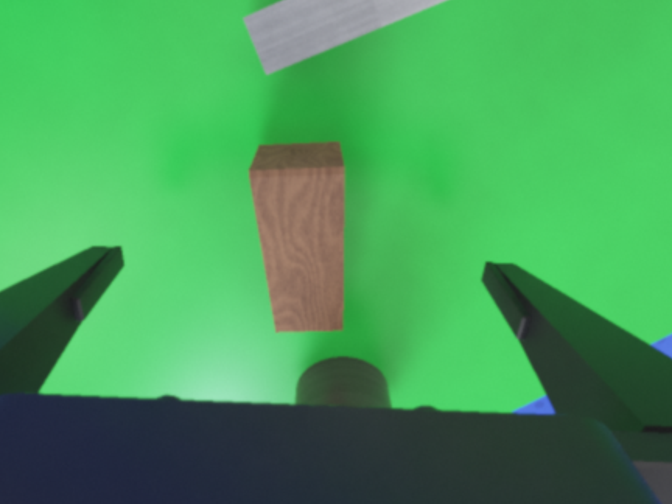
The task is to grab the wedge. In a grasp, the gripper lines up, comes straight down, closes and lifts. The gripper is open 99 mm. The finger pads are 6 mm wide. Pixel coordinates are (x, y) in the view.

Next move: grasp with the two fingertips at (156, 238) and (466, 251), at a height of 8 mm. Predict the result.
It's held firmly, and lifts cleanly.
